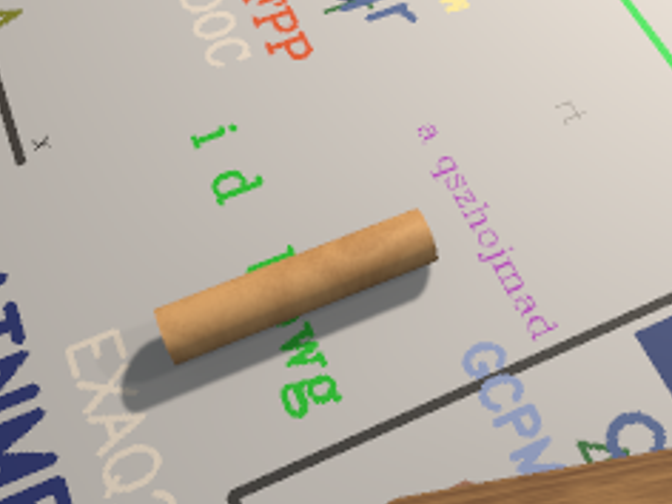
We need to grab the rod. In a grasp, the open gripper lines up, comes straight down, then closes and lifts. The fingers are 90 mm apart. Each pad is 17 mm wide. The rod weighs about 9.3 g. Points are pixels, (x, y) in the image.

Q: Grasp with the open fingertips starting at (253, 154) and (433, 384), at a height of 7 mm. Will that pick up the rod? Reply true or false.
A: true
